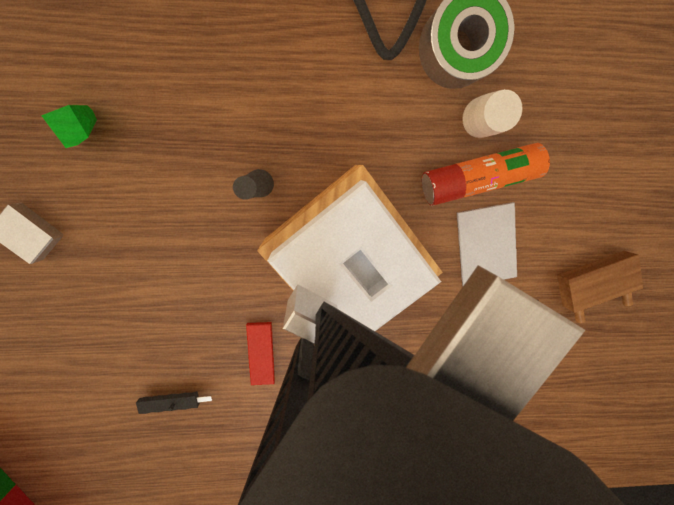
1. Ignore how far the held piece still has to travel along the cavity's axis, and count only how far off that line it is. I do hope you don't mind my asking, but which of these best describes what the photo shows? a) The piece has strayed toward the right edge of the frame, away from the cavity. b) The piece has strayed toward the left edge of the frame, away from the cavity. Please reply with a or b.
b
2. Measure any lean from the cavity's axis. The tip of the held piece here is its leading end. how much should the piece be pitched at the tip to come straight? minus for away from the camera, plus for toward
-3°
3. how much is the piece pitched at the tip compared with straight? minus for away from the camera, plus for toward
+3°
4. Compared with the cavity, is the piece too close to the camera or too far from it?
Too far
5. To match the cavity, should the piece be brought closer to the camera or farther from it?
Closer
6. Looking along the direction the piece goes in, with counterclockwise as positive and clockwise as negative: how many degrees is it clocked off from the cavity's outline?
20°
